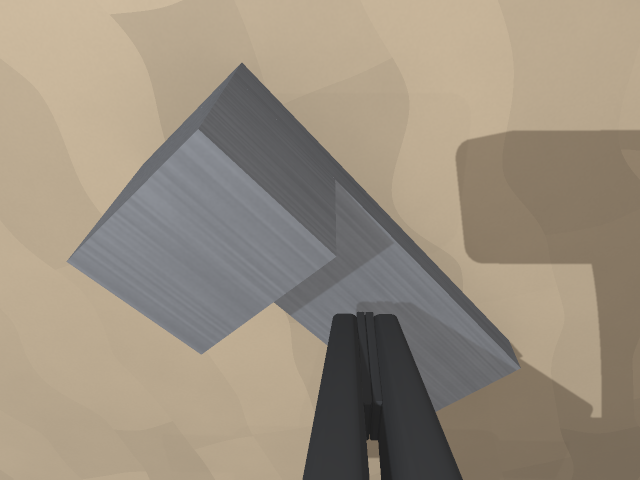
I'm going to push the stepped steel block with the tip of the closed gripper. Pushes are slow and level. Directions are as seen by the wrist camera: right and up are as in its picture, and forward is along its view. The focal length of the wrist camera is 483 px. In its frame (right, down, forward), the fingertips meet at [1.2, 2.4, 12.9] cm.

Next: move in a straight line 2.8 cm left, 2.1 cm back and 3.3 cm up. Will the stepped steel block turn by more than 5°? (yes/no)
no
